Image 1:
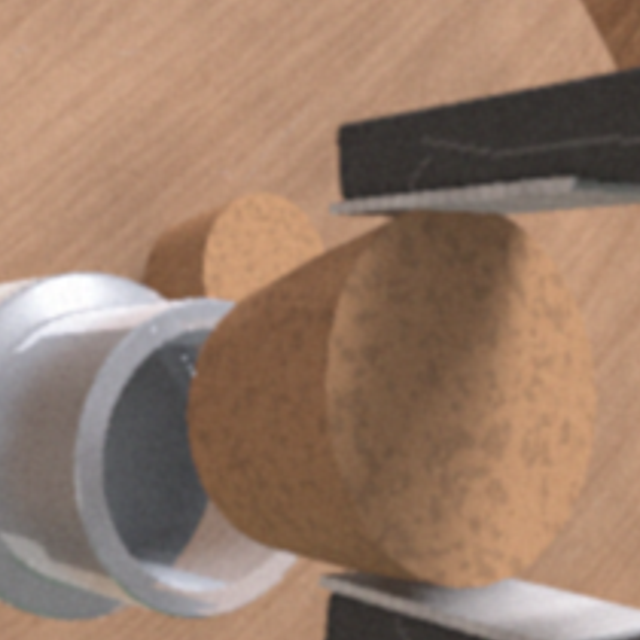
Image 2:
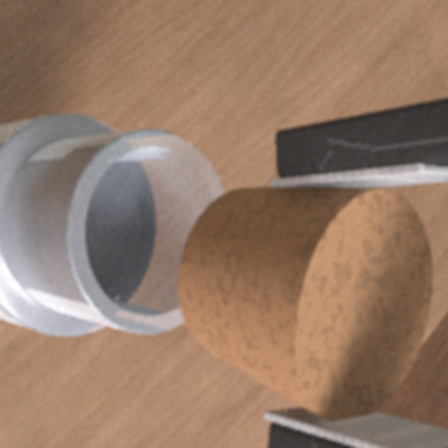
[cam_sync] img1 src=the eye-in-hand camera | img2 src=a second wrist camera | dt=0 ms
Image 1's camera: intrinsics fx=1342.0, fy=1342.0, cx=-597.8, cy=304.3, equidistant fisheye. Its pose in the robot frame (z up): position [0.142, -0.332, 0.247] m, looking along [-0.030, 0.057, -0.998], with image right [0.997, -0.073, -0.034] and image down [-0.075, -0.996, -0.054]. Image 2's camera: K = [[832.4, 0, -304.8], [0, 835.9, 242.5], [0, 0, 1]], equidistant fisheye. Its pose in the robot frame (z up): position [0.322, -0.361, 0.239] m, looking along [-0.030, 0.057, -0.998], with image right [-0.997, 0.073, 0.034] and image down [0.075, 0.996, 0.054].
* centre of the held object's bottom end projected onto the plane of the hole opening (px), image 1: (190, 413)
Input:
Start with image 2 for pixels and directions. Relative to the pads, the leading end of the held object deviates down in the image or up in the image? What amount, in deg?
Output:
up, 8 degrees
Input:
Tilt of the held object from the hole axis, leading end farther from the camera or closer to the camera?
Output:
closer
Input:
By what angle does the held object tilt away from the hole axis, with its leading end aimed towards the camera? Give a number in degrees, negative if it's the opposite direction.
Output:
4
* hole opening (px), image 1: (211, 459)
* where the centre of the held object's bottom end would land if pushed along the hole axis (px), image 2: (167, 261)
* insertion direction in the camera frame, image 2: [-0.03, -0.05, 1.00]
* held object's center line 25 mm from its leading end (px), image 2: (346, 302)
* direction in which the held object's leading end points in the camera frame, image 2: [-0.09, -0.14, 0.99]
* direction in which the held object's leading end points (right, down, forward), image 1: [0.09, 0.14, 0.99]
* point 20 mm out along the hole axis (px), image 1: (305, 468)
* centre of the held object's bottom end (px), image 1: (297, 417)
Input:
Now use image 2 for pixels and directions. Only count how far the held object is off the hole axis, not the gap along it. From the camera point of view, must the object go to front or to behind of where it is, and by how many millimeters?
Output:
To front, 3.7 mm
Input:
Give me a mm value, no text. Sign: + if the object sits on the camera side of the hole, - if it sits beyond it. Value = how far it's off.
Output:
-3.7
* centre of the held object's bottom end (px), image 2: (239, 272)
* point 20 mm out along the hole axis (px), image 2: (217, 237)
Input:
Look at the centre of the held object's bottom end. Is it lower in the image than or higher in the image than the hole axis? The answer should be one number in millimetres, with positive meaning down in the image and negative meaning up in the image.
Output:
5.3
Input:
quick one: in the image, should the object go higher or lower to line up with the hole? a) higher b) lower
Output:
a
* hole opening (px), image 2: (155, 231)
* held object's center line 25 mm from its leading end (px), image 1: (438, 397)
